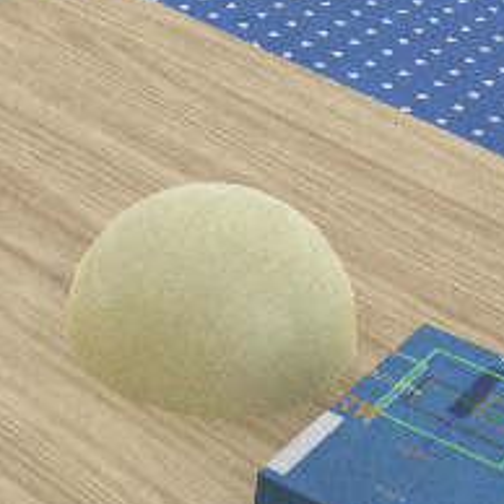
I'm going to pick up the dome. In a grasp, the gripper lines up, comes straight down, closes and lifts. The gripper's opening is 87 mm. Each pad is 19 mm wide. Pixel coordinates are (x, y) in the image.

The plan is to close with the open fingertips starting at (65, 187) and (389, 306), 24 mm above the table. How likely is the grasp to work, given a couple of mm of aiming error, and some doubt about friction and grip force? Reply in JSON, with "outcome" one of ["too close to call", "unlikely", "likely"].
{"outcome": "unlikely"}
